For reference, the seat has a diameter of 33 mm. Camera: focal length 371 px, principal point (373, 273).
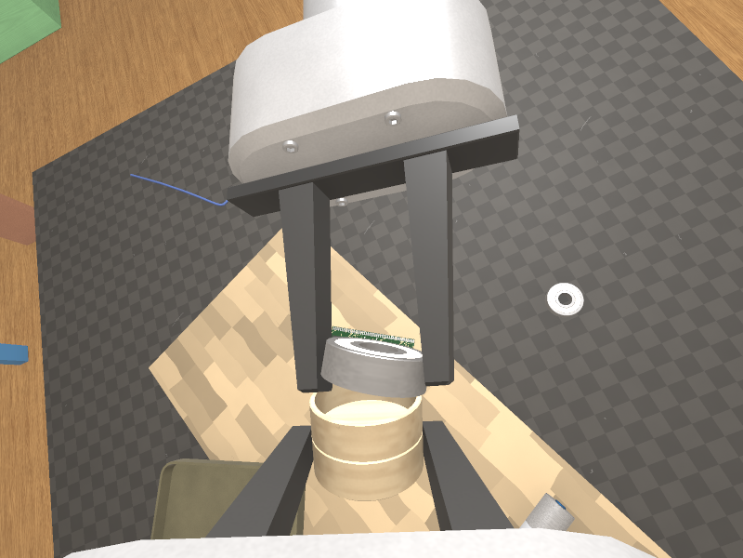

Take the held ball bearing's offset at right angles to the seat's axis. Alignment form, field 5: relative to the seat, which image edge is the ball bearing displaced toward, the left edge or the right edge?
Right edge
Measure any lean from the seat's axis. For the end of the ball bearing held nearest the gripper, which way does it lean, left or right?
right
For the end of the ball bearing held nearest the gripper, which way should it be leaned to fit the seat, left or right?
left
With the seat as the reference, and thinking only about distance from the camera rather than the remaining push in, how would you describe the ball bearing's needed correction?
Further from the camera
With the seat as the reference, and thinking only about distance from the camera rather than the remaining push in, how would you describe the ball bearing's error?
Closer to the camera than the target
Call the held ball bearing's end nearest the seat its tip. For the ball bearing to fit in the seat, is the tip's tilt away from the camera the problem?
No
